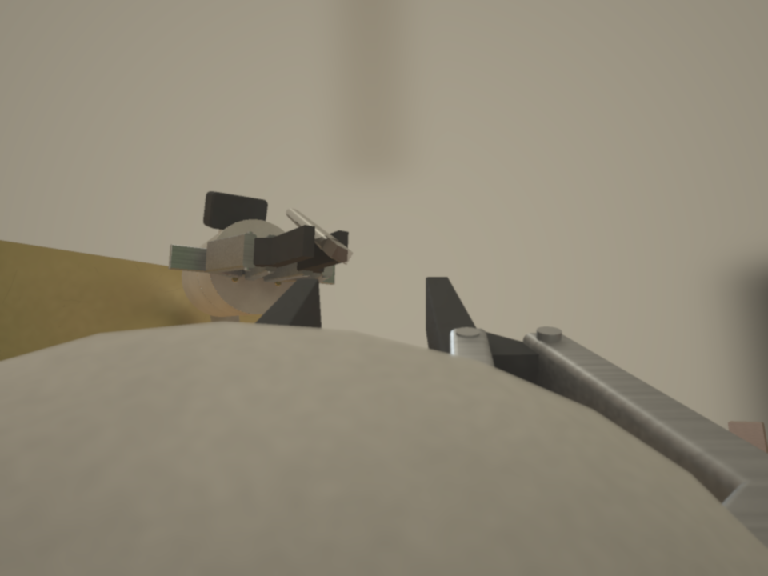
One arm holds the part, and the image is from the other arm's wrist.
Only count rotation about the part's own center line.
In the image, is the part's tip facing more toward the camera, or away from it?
toward
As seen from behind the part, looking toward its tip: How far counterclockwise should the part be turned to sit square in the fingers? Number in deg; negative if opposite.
-16
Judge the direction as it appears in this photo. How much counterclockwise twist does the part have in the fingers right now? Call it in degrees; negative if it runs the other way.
-16
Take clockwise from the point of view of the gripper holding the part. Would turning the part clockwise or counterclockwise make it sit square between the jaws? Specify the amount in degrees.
clockwise, 16 degrees
